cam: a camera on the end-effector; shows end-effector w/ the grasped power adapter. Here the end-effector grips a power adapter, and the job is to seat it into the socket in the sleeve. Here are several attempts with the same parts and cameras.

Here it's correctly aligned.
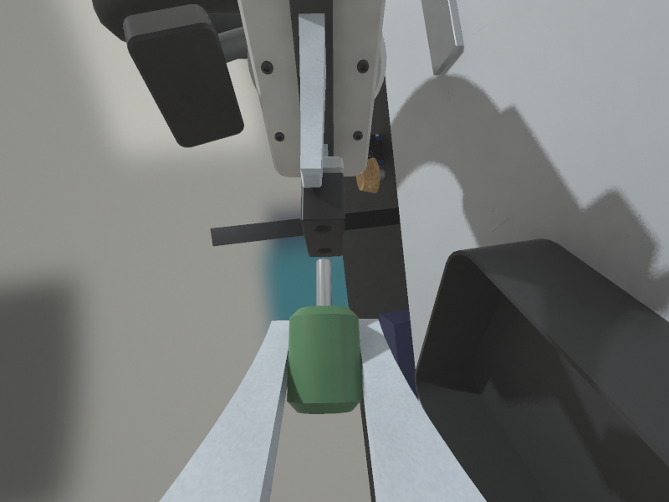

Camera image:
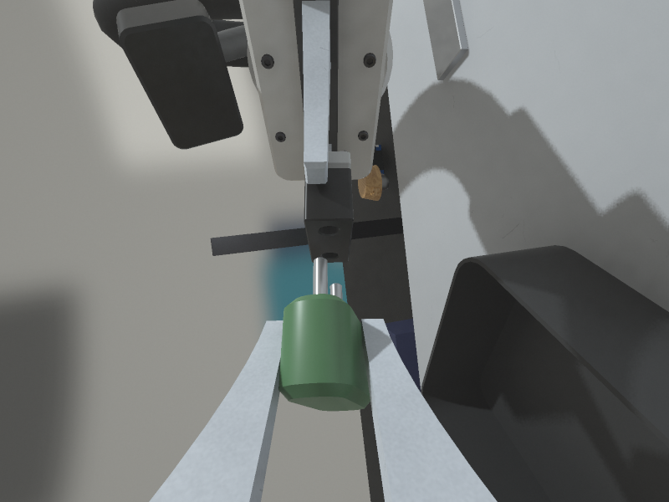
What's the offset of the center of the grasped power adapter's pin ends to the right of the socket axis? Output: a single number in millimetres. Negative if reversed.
-0.4

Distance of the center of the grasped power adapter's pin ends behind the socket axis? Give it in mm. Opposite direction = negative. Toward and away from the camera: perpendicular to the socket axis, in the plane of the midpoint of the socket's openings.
12.7

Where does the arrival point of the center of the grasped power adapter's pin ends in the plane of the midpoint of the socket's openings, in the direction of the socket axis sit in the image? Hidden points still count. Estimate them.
[328, 259]

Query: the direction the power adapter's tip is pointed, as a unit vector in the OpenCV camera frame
[-0.02, -0.85, 0.53]

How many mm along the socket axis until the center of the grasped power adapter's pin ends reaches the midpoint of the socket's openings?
5.1 mm

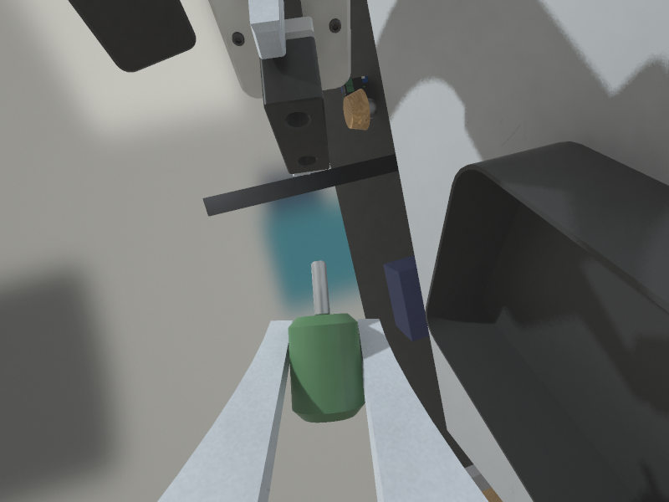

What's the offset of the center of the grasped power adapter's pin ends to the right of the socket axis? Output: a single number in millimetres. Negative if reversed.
0.5

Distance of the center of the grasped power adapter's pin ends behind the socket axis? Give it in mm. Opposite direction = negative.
24.8

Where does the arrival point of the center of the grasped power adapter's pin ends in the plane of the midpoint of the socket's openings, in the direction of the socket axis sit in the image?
[309, 184]

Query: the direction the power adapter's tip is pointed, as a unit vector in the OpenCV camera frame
[-0.08, -0.97, 0.23]

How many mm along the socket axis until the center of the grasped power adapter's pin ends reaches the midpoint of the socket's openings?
29.2 mm

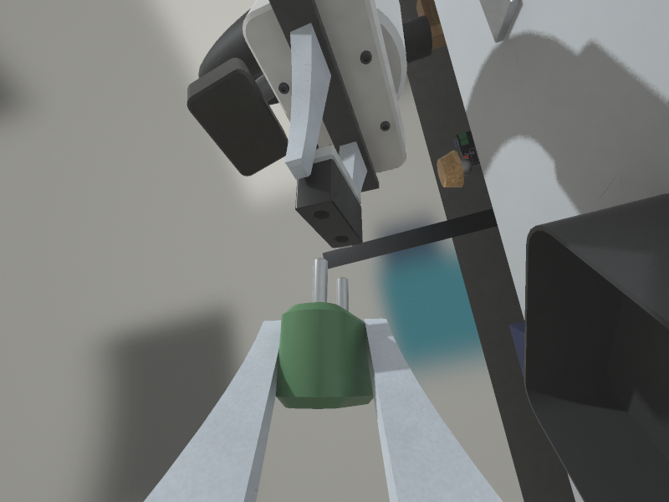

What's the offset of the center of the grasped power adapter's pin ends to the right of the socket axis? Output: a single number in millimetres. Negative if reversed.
0.1

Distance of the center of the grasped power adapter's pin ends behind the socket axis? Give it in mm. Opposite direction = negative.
0.2

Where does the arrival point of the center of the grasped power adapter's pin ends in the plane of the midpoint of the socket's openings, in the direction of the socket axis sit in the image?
[332, 228]

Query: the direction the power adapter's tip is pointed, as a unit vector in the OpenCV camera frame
[0.00, -0.91, 0.41]

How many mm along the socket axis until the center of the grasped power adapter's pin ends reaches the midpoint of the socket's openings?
15.6 mm

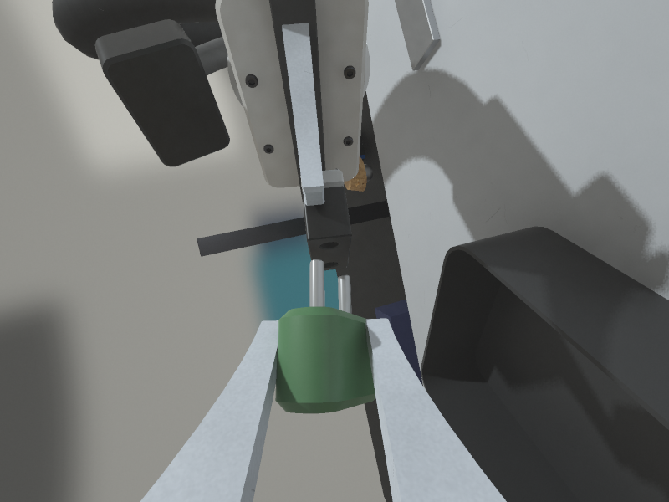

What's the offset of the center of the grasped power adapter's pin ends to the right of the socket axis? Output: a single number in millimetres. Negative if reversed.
0.0

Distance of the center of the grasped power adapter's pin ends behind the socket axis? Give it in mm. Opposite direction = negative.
0.2

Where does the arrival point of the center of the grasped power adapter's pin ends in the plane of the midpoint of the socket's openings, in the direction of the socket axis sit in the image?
[330, 256]

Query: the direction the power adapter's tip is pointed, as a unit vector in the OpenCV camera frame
[-0.02, -0.94, 0.35]

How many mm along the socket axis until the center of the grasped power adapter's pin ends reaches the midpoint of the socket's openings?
4.4 mm

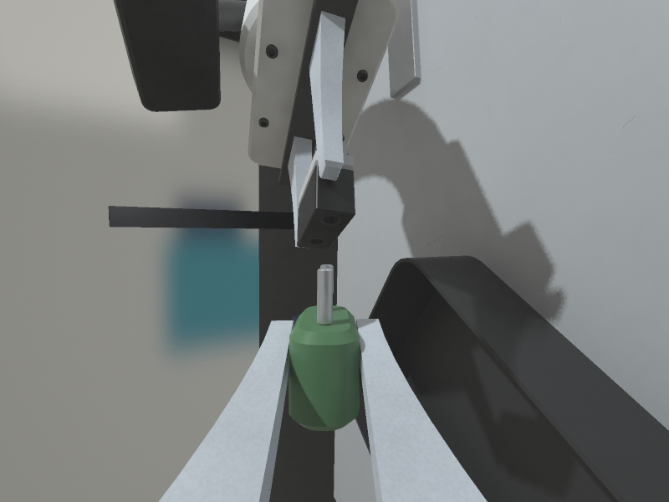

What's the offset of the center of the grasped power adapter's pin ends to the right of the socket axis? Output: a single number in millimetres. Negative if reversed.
1.0

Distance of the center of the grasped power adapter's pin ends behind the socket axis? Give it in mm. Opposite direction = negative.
-9.4

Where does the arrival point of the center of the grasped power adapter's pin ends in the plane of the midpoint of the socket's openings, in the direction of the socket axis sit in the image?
[326, 220]

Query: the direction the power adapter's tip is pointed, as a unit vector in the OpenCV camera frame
[0.01, -1.00, -0.01]

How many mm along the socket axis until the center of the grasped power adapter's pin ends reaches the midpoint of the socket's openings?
15.7 mm

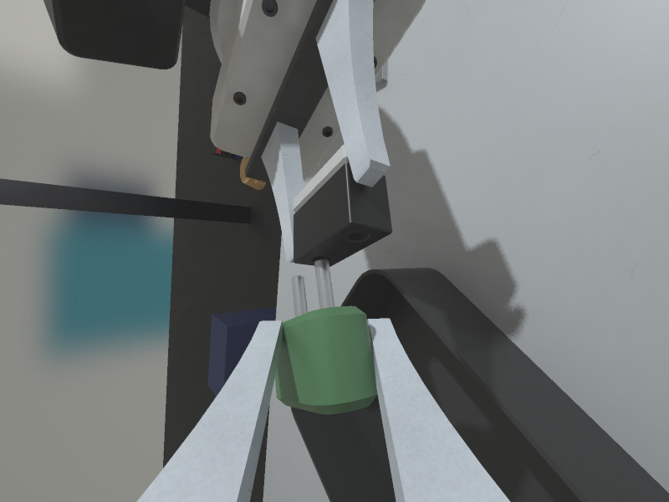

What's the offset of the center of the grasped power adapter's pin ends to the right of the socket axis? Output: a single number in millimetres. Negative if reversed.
-9.0

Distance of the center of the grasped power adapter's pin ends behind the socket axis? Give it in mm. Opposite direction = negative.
16.2

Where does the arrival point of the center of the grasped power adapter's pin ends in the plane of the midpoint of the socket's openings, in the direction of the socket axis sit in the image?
[308, 268]

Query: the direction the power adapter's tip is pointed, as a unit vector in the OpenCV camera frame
[-0.13, -0.94, 0.30]

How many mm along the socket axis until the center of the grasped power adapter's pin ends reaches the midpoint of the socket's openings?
0.4 mm

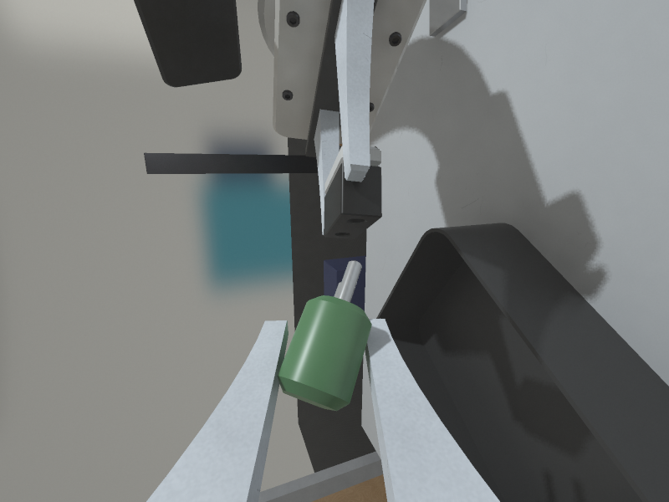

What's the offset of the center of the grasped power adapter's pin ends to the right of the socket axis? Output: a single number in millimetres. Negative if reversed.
0.4

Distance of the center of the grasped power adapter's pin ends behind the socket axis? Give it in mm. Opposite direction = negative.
-1.9

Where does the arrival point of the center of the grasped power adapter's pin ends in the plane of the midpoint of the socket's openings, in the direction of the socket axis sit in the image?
[350, 227]

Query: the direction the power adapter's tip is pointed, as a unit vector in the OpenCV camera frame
[0.32, -0.83, 0.46]

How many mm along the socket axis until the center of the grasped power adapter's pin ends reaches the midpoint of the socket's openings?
16.4 mm
